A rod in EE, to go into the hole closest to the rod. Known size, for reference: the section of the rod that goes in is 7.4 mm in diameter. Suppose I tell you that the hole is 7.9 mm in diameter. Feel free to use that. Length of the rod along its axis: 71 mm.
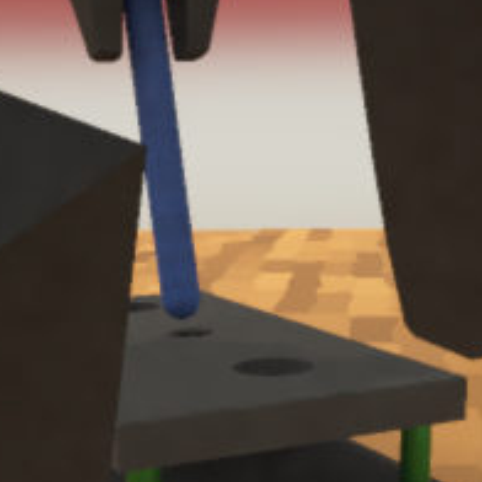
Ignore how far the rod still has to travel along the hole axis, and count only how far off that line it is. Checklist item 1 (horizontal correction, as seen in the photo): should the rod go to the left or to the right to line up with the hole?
Right

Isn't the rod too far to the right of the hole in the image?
No

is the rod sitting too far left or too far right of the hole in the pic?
too far left

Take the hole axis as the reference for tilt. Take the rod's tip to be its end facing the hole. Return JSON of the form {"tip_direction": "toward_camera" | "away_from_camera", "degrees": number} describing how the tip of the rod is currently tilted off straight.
{"tip_direction": "toward_camera", "degrees": 16}

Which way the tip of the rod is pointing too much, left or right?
It points too much to the right.

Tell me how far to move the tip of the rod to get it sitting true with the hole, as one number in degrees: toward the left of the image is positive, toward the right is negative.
5°

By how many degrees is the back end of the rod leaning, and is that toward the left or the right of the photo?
5°, toward the left.
